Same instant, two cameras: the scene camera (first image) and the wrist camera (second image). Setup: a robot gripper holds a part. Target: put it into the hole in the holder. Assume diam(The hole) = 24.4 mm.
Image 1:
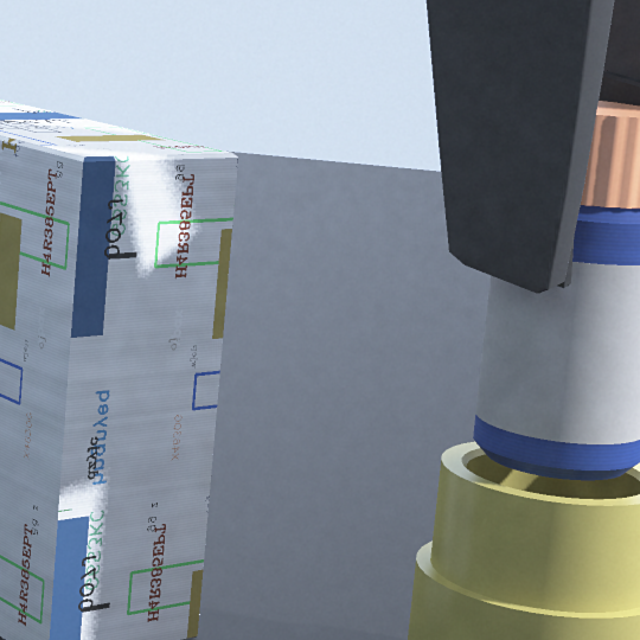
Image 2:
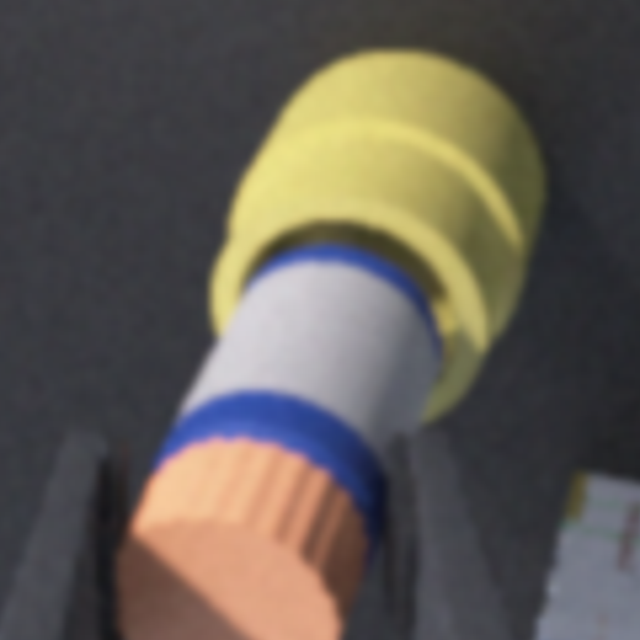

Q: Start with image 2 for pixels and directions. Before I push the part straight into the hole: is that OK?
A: Yes. It's lined up and straight, so push it straight in.
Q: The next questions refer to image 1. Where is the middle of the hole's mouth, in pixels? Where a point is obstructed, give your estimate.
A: x=555, y=471
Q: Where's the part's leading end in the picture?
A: x=555, y=460
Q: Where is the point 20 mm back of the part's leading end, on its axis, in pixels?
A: x=571, y=321
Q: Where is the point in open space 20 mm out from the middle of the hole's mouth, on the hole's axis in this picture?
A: x=571, y=332
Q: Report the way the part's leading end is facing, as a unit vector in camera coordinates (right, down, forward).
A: [-0.07, 0.98, 0.19]
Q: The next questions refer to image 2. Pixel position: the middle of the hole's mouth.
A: x=347, y=319
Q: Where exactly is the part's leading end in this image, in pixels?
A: x=344, y=327
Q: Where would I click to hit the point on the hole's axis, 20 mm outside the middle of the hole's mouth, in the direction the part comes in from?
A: x=304, y=418
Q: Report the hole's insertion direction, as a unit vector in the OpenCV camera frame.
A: [0.25, -0.45, 0.86]
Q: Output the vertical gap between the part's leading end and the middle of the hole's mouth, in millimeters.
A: 1.5 mm
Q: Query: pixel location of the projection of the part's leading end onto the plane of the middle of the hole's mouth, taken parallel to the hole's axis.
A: x=347, y=320
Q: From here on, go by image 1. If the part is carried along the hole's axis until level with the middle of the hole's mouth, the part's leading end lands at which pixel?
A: x=554, y=470
